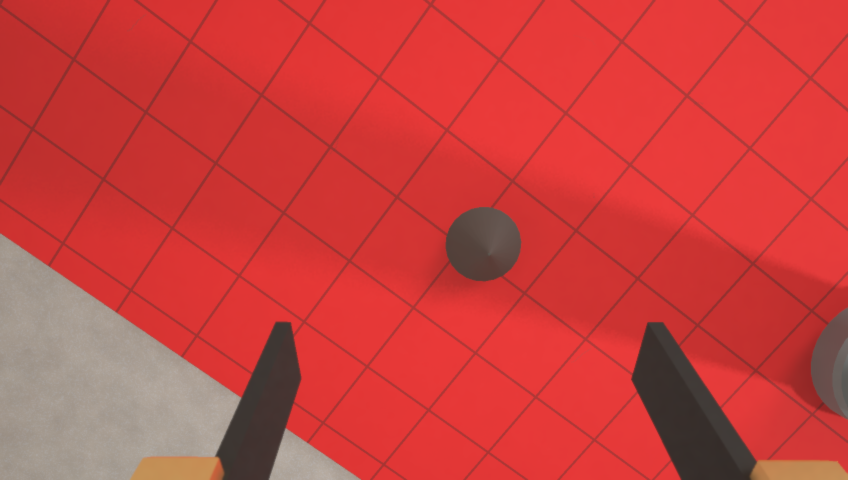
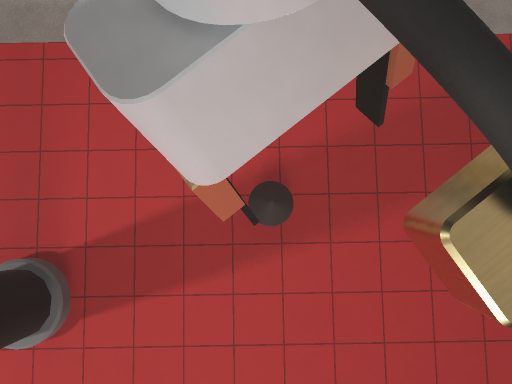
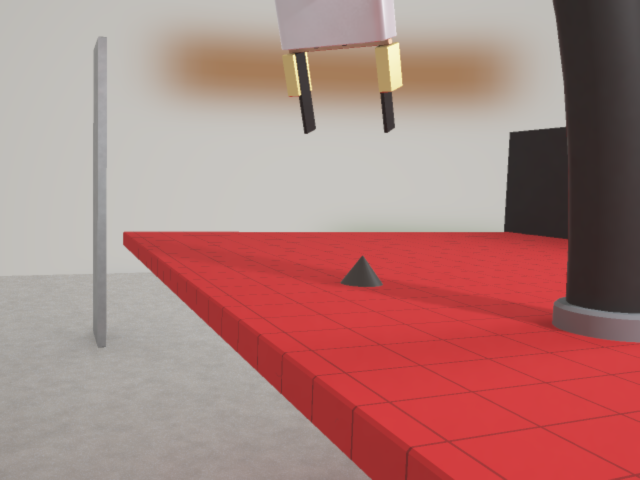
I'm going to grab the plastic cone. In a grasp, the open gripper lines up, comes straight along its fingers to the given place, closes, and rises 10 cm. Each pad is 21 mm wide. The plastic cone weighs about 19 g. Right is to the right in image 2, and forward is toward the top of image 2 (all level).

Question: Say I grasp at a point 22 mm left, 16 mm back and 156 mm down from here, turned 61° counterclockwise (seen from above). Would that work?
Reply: No.
